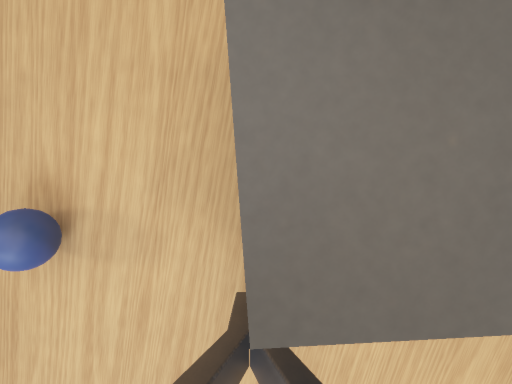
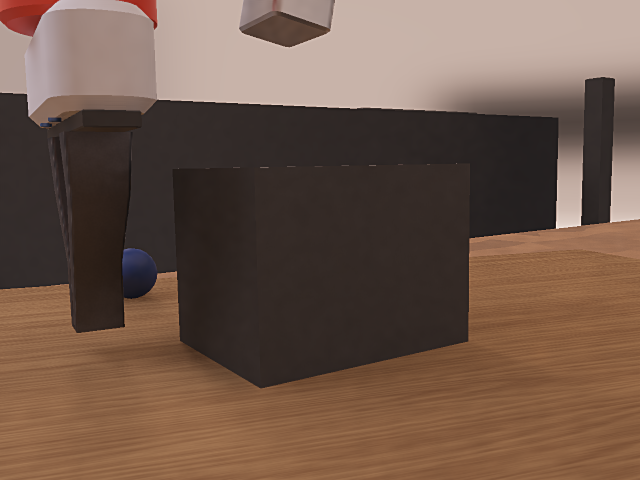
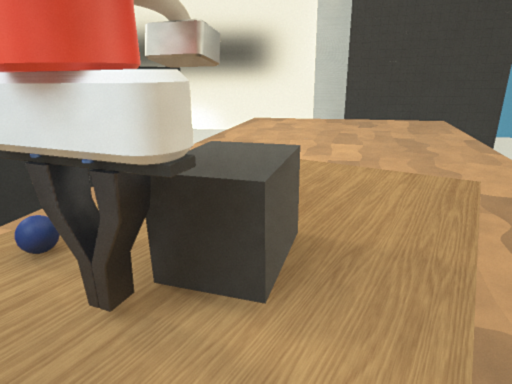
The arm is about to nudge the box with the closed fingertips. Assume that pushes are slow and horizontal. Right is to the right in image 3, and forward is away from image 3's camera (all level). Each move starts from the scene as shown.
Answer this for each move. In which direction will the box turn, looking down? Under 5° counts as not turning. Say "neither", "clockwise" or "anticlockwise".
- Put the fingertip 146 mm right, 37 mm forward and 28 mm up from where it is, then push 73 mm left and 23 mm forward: clockwise
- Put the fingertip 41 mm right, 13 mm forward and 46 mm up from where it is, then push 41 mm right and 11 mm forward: anticlockwise
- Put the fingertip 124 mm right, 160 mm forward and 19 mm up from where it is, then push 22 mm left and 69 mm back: clockwise
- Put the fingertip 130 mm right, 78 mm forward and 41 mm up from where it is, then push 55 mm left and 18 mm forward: anticlockwise
